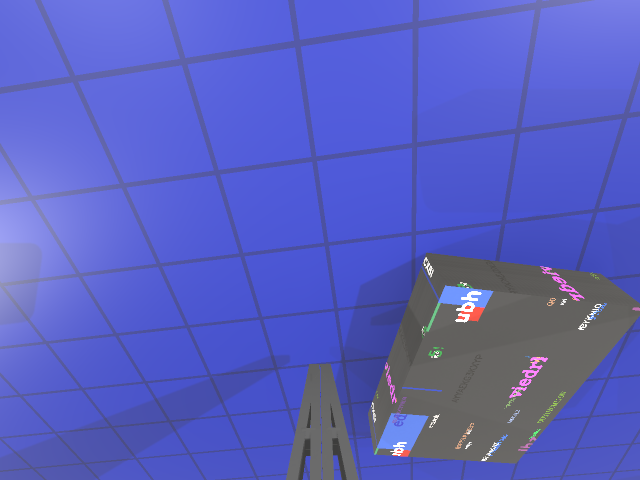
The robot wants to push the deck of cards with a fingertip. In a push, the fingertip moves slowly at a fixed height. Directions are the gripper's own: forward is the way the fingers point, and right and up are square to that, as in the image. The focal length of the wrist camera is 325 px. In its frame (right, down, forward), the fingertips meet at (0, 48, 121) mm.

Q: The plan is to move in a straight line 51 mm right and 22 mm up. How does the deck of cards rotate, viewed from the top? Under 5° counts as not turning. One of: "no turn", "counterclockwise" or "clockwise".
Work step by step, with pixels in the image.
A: The push goes from (319, 367) to (469, 321).
In the image, it goes mostly right.
The center of mass is at (477, 372). Projected to the push's height, it's at (481, 381).
The push's line passes above the center of mass.
Pushing right, above the center of mass, turns it clockwise.
Answer: clockwise

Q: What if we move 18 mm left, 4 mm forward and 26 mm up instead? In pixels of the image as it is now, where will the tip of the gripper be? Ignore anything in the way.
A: (267, 308)
